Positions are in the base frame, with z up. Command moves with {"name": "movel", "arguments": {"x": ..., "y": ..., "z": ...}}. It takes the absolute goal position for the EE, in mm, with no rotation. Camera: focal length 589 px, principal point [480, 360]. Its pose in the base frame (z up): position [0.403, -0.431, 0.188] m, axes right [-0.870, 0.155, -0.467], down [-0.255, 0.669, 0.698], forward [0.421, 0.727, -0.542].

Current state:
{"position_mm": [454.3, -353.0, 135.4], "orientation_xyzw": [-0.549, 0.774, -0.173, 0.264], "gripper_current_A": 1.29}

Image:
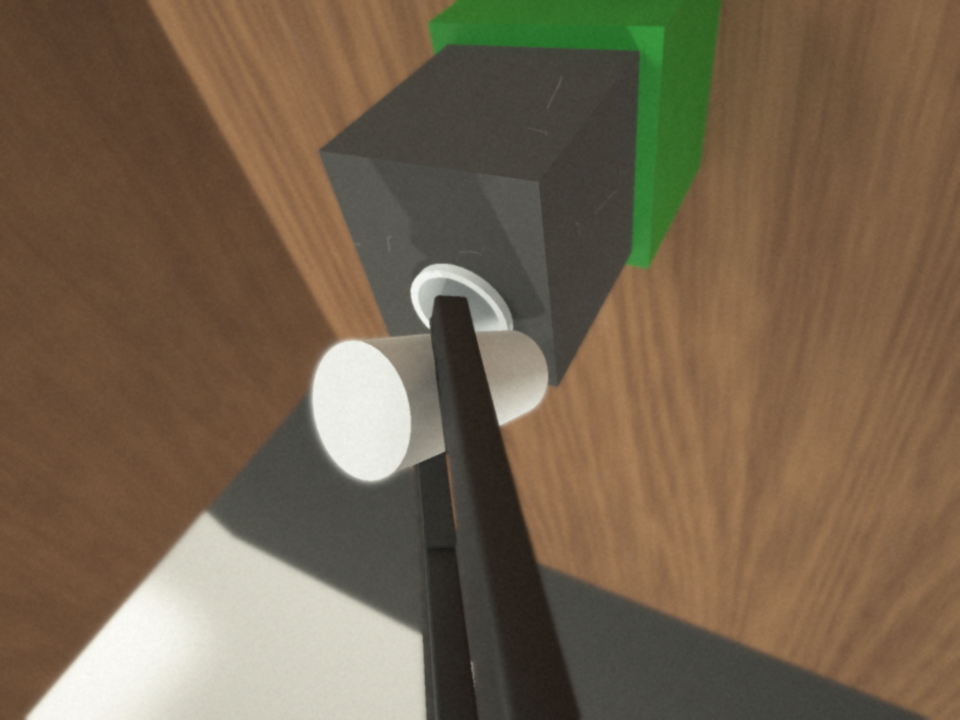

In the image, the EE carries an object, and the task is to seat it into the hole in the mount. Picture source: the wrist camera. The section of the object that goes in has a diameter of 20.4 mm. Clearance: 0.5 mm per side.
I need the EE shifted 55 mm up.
{"name": "movel", "arguments": {"x": 454.3, "y": -353.0, "z": 190.4}}
